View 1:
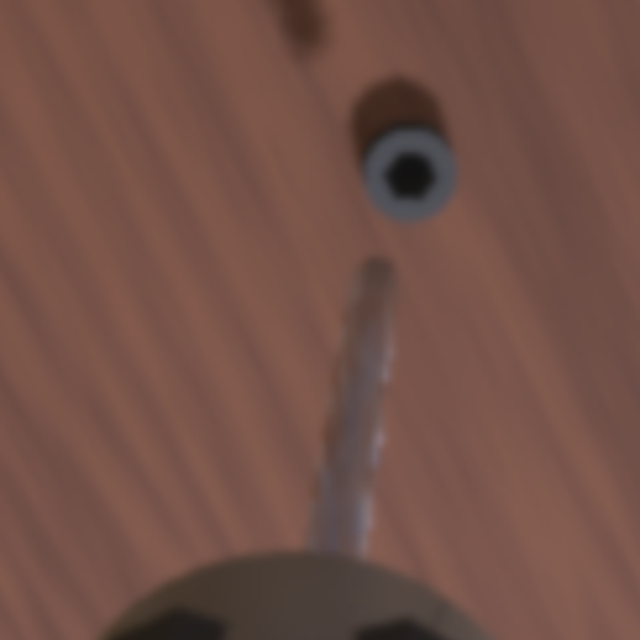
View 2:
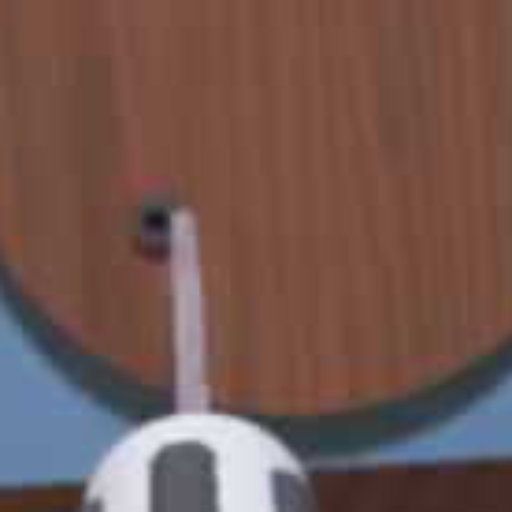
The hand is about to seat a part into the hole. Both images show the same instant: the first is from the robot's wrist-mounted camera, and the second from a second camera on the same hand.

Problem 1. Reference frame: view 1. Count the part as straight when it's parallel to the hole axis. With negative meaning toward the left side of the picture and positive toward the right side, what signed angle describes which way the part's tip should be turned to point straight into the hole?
-6°
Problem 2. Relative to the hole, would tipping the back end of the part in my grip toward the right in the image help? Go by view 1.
Yes
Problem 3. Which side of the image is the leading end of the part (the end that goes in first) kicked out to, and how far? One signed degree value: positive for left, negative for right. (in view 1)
-6°
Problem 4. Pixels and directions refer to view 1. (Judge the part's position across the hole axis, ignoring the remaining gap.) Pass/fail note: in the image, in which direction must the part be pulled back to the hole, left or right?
Right
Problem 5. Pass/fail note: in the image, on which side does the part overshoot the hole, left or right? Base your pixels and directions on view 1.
Left
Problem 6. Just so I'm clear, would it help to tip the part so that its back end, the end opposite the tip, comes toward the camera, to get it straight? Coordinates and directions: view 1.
No
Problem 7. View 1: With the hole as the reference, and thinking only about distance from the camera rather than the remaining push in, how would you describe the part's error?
Further from the camera than the target
